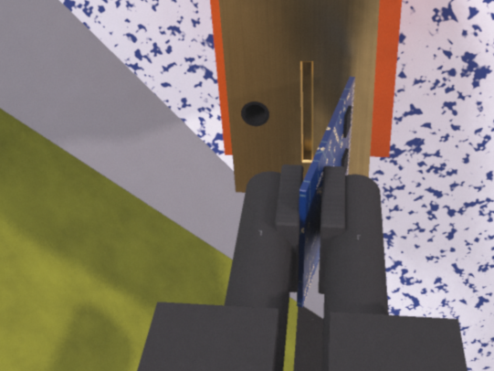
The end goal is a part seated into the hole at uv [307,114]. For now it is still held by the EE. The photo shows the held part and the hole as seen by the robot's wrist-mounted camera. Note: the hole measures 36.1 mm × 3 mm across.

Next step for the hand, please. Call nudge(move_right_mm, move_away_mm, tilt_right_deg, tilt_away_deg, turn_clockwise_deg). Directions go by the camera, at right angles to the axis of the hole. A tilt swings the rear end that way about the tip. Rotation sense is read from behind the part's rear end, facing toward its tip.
nudge(-13.2, -0.2, 11, 4, -1)
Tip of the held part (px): (349,128)
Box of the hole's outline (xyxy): [302, 62, 311, 160]
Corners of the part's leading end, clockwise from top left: (350,76), (355,76), (348,177), (343,176)
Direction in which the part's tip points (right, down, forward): [0.30, -0.54, 0.78]
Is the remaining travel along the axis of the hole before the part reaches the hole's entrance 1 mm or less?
No
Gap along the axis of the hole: 8.0 mm
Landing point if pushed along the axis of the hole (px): (348,115)
